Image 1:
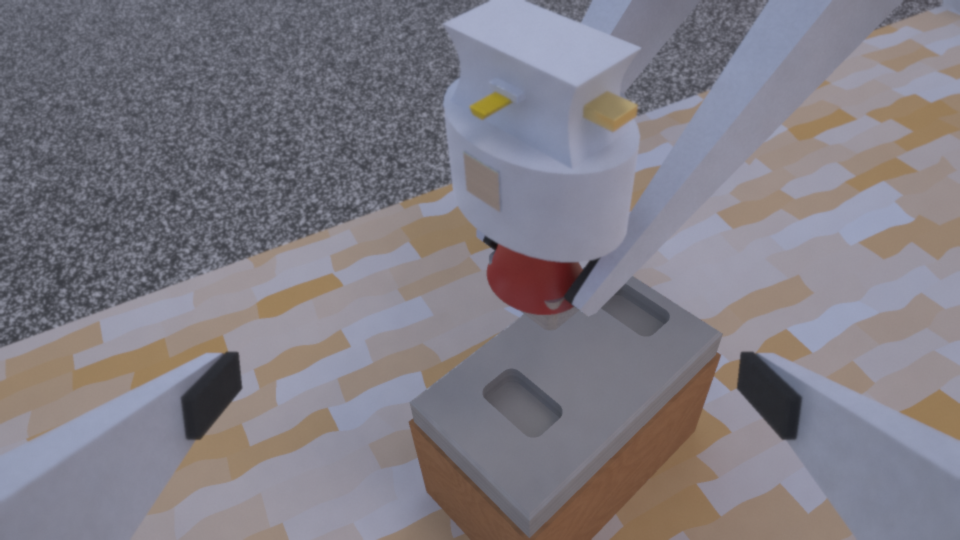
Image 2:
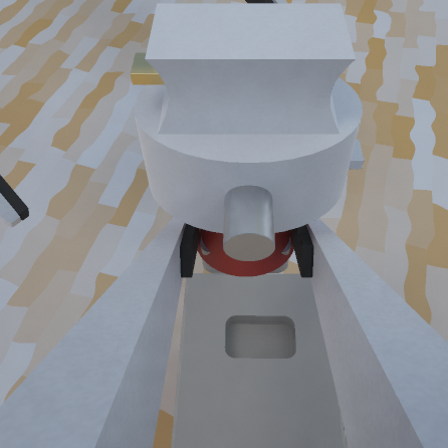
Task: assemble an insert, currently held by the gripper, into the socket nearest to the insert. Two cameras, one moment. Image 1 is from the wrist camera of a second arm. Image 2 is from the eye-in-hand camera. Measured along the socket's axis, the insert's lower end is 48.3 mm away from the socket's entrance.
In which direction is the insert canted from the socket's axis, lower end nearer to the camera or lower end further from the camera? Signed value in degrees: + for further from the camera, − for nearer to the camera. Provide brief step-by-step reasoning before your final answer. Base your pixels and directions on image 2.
If it were straight, the insert would be seen about 31° from end-on
It's seen about 31° from end-on
Its upper end leans 31 - 31 = 0°
=> 0
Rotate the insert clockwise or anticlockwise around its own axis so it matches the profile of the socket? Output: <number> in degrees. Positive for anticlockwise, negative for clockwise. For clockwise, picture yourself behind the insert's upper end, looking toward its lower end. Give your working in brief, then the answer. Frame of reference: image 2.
Across its lower end, its midline runs from (205, 252) to (284, 252)
Matched to the socket, that would run from (205, 252) to (284, 253)
So it's rolled about 0°
=> 0
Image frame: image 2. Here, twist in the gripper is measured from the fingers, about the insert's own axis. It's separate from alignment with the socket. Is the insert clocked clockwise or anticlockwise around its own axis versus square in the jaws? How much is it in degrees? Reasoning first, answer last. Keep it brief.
Across its lower end, its midline runs from (205, 252) to (284, 252)
Square in the fingers, that would run from (205, 252) to (284, 252)
So it's rolled about 0°
=> 0°
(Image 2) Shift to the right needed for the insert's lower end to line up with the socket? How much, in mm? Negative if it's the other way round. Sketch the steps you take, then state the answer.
Lower end at (245, 252), socket at (260, 336)
Gap along the axis ≈ 48.3 mm
Pushed straight in, it lands at (243, 335)
Its miss has a component of 16.8 px to the left
Scale that way ≈ 3.23 px/mm
Offset = 16.8 / 3.23 = 5.2 mm
=> 5.2
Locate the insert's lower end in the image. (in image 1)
(535, 296)
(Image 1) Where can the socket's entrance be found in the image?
(521, 401)
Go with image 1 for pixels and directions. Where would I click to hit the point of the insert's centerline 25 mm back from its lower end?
(536, 211)
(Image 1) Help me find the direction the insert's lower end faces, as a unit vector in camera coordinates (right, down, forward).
[0.06, 0.69, 0.73]
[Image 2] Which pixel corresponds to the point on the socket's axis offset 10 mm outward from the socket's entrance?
(261, 322)
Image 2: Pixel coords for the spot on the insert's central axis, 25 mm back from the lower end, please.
(246, 186)
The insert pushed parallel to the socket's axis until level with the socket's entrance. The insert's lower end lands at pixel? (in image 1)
(535, 413)
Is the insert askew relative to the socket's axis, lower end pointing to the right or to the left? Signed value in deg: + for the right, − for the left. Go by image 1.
0
